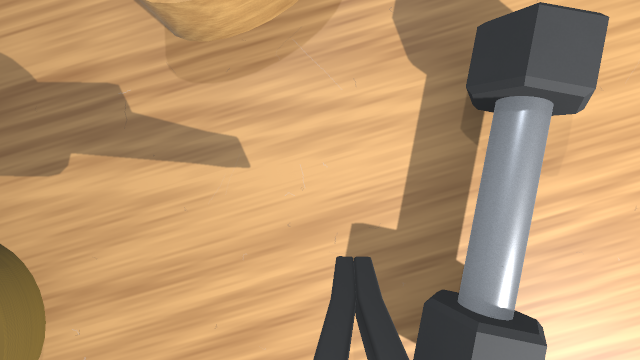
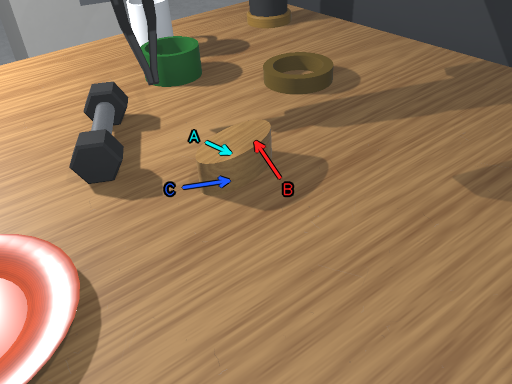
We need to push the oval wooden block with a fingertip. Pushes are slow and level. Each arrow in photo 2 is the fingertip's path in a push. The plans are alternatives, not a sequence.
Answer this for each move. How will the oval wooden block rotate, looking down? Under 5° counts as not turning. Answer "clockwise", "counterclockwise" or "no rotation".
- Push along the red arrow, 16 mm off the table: counterclockwise
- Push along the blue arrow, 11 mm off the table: counterclockwise
